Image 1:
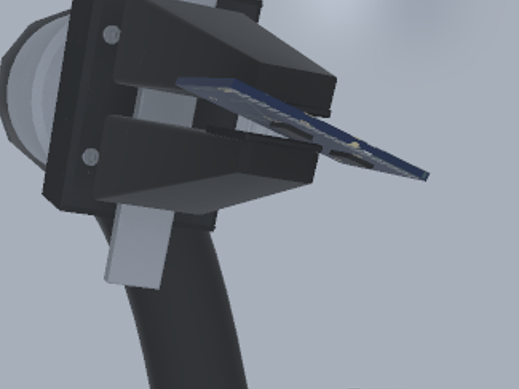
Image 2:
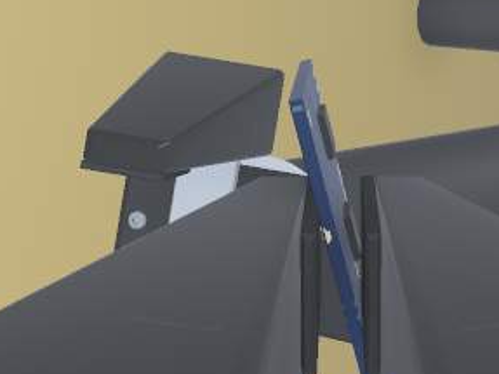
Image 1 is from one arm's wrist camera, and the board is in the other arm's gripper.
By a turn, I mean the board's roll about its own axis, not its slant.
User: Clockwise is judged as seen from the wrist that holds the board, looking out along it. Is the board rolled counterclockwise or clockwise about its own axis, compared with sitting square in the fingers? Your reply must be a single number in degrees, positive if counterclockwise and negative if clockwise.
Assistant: +14
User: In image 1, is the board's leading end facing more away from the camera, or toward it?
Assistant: Toward
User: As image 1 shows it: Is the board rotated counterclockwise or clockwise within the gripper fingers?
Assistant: Clockwise
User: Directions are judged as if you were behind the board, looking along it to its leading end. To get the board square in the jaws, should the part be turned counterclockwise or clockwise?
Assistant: Clockwise
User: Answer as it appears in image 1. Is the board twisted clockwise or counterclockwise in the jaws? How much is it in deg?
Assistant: Clockwise, 14°
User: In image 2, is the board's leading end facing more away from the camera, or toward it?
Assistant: Away
